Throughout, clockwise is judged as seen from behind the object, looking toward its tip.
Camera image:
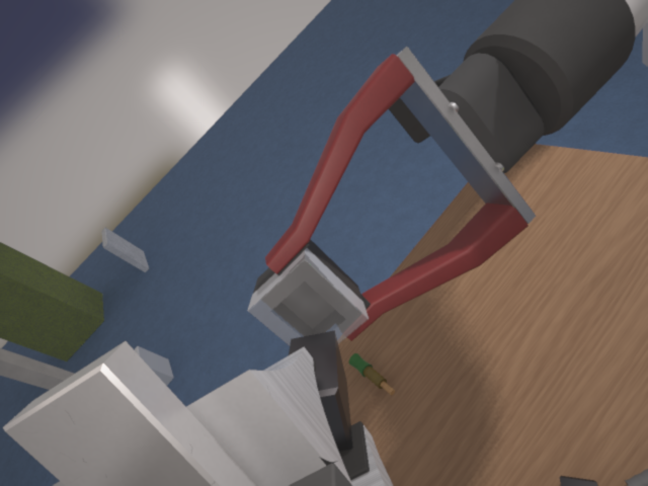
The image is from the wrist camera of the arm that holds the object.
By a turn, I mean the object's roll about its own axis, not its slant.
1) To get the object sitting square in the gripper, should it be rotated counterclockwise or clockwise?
counterclockwise
